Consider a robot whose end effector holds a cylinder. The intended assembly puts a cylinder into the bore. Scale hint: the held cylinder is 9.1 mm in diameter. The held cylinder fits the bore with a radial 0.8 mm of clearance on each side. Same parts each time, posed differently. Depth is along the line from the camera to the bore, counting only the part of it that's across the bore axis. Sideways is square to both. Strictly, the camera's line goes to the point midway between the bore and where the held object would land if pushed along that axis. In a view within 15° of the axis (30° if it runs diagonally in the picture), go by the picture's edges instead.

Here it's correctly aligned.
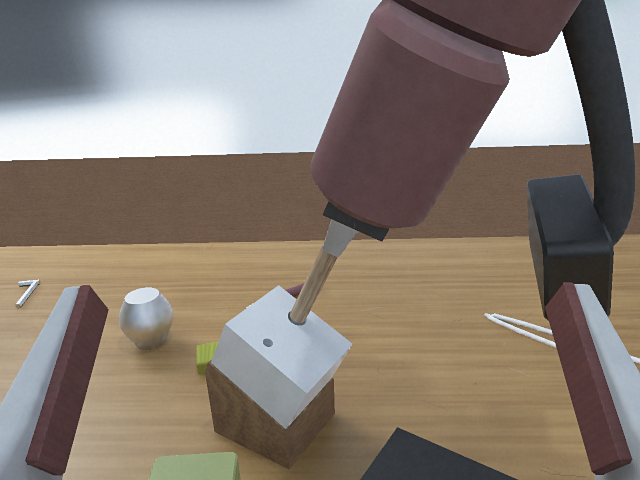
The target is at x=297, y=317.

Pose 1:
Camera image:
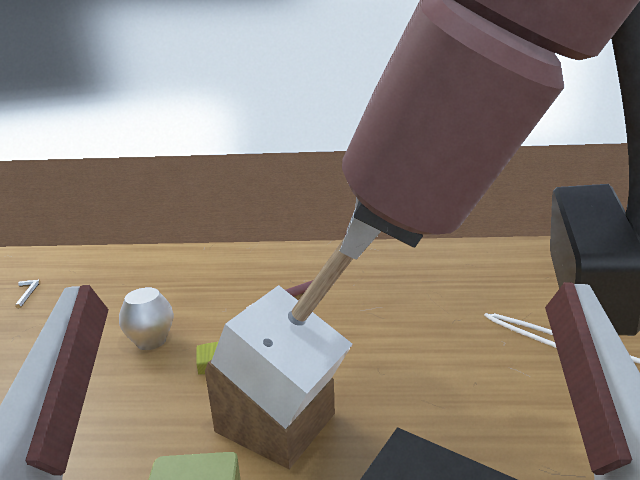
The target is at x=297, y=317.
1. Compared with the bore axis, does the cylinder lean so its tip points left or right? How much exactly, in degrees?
left, 8 degrees
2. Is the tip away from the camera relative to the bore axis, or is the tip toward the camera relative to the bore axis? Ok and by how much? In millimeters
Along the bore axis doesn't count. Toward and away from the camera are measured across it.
toward, 6.0 mm
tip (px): x=298, y=315
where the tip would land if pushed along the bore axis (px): x=293, y=325

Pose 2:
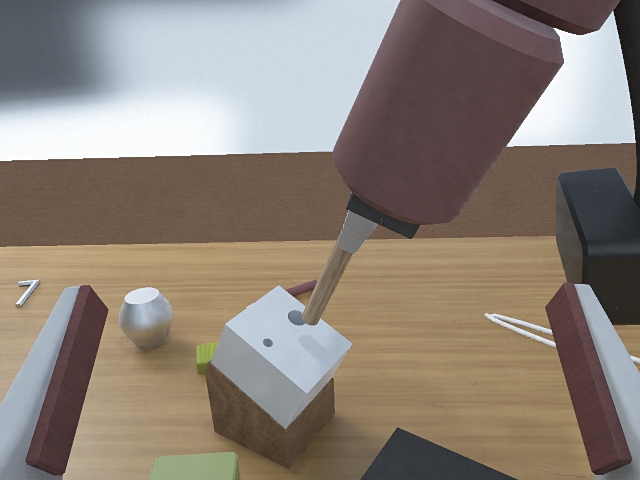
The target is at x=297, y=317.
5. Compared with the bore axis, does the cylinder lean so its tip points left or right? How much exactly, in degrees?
right, 1 degree
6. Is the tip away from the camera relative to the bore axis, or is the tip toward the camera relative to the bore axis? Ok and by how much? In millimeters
toward, 10.9 mm
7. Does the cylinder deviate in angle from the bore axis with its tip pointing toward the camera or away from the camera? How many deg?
0 degrees
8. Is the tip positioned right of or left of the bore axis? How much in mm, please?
right, 6.2 mm
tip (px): x=309, y=320
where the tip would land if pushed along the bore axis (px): x=300, y=336

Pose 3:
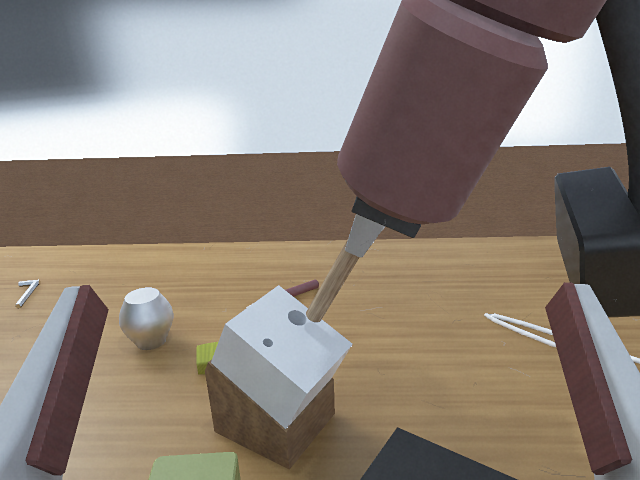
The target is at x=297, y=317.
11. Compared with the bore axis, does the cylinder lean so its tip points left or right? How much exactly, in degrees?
left, 2 degrees
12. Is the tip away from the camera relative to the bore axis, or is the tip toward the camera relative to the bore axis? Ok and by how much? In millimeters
toward, 1.4 mm
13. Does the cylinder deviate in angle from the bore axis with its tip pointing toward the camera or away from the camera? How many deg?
away, 1 degree
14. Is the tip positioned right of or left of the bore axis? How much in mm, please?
right, 7.3 mm
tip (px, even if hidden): x=313, y=316
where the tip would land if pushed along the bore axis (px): x=308, y=325

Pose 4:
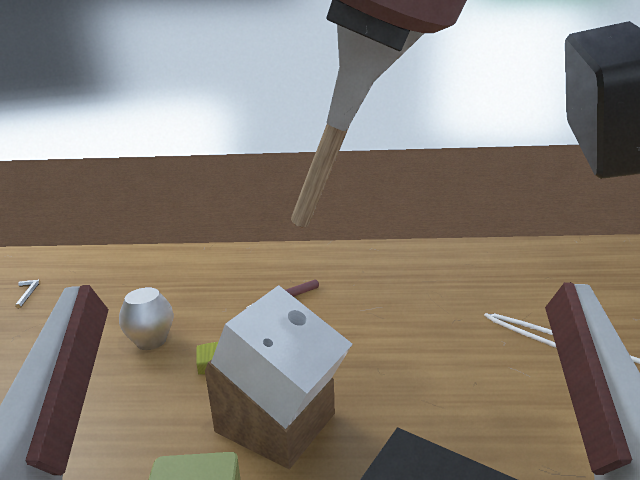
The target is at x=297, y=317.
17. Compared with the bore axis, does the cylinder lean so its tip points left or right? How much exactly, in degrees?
right, 1 degree
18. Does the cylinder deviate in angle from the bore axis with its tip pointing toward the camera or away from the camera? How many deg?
0 degrees
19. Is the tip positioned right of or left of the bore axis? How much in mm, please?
left, 19.0 mm
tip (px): x=299, y=222
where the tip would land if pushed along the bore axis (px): x=265, y=303

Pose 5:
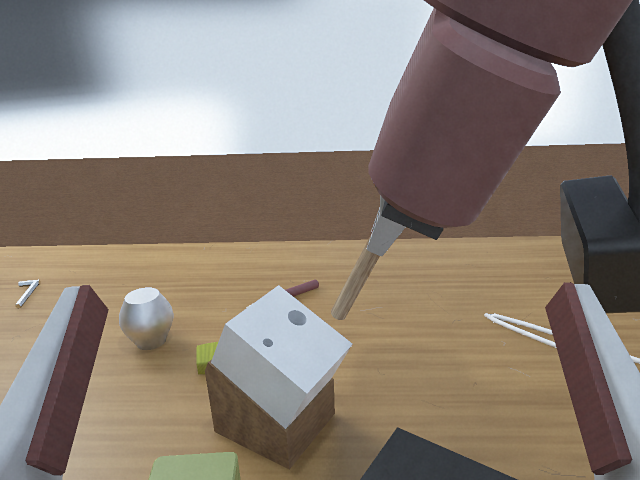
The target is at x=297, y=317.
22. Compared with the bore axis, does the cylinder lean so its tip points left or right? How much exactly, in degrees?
right, 1 degree
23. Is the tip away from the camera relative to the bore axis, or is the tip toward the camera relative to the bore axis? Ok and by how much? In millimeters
away, 16.8 mm
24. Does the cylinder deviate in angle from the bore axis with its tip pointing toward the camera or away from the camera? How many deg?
0 degrees
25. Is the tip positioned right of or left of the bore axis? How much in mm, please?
right, 19.0 mm
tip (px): x=337, y=315
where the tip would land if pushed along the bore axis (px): x=337, y=315

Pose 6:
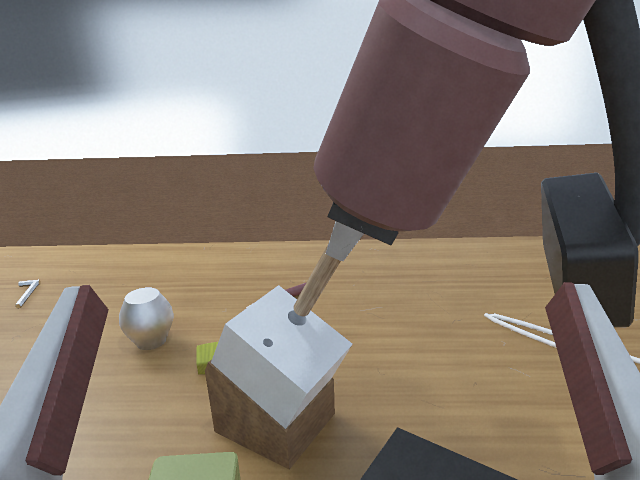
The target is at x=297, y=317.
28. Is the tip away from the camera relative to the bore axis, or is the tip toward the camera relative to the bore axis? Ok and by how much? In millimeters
toward, 0.7 mm
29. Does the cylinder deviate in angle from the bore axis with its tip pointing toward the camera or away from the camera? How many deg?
away, 9 degrees
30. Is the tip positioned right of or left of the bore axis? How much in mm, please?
0.0 mm
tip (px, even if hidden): x=300, y=310
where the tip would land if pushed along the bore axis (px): x=296, y=318
